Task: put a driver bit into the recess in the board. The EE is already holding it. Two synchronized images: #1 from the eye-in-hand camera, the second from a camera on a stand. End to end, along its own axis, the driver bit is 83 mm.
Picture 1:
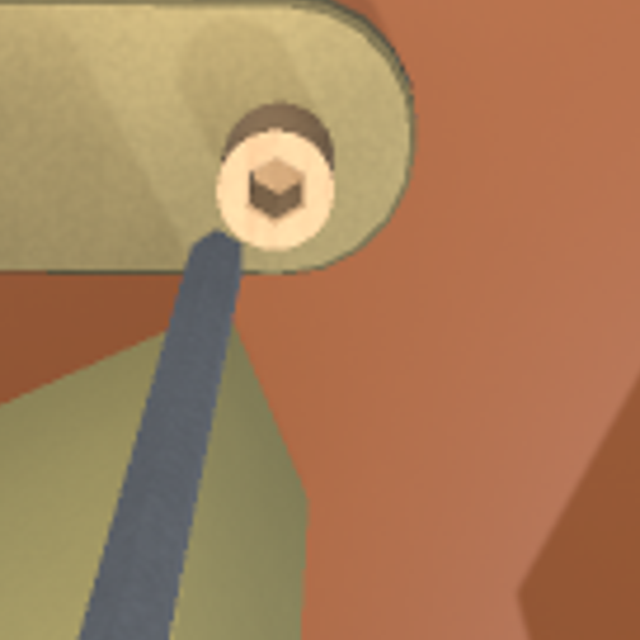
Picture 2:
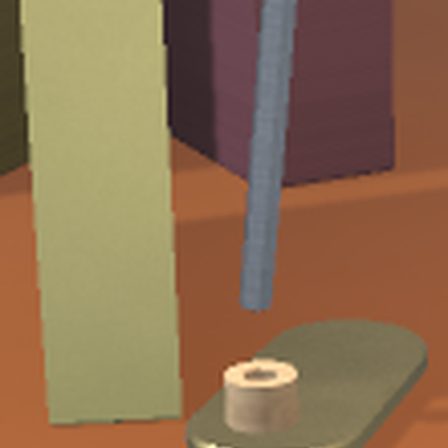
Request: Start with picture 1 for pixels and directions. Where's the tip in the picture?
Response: (217, 258)

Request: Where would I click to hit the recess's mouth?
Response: (275, 190)

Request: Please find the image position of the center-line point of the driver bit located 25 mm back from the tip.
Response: (186, 384)

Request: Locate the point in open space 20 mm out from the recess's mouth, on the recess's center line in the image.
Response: (261, 307)

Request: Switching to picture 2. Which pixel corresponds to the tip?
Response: (254, 306)

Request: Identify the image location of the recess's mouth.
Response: (260, 373)

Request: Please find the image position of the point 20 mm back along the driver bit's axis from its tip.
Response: (266, 157)

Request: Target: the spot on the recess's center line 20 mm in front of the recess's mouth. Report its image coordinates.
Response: (255, 223)

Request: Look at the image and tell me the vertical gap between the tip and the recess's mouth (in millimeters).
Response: 8

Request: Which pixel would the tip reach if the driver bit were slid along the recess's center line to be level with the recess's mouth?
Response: (256, 361)

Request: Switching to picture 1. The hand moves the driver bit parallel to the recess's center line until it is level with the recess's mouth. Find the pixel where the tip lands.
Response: (224, 216)

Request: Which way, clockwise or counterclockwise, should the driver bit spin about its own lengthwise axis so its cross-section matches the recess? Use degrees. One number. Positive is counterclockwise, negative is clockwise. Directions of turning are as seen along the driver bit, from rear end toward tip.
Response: -2

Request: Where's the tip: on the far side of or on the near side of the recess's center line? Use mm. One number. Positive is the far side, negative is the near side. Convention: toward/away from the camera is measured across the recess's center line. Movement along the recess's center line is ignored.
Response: 3

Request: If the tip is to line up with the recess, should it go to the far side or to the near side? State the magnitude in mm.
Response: 3 mm to the near side

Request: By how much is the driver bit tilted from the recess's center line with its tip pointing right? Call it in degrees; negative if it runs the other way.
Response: 1

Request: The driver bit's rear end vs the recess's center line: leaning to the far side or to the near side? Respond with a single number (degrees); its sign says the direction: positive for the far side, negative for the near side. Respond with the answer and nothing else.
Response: -7

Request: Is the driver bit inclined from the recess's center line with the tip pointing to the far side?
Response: yes

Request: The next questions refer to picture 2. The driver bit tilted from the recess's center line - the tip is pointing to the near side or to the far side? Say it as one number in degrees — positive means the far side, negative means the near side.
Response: 2

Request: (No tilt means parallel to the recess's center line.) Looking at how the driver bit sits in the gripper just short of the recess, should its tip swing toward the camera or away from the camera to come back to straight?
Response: Its tip should swing 2° toward the camera.

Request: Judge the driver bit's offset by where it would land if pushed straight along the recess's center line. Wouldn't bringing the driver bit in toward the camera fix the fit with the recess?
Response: Yes

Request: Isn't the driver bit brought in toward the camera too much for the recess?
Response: No

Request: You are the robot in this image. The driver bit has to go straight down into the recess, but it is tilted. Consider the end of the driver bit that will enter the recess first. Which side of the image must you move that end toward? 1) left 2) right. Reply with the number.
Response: 2
